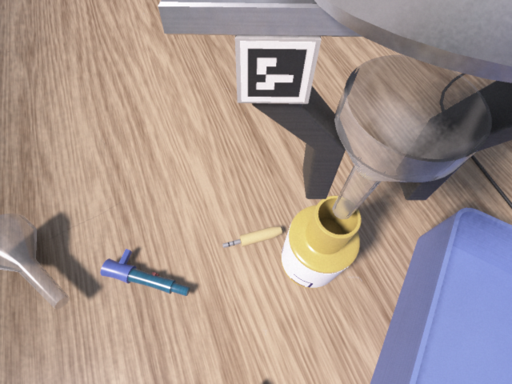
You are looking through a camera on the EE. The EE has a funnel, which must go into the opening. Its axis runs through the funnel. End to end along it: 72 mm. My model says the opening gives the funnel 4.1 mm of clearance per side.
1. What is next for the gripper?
It's lined up and straight, so push it straight in.
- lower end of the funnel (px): (342, 210)
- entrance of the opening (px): (338, 215)
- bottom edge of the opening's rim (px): (340, 234)
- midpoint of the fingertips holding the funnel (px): (362, 183)
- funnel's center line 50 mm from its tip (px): (383, 149)
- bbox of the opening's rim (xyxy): [318, 198, 357, 234]
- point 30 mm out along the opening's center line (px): (356, 187)
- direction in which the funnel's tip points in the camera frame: [0.00, 0.49, 0.87]
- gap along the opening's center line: 8 mm
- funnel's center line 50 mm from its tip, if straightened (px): (383, 149)
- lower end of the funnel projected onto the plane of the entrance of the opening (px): (338, 216)
